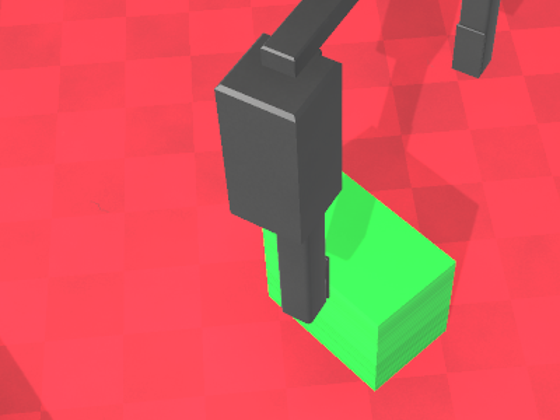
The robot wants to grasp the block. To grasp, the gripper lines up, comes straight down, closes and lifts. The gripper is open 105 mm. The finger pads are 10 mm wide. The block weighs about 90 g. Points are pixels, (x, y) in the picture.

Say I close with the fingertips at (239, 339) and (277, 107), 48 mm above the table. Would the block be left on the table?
Yes.
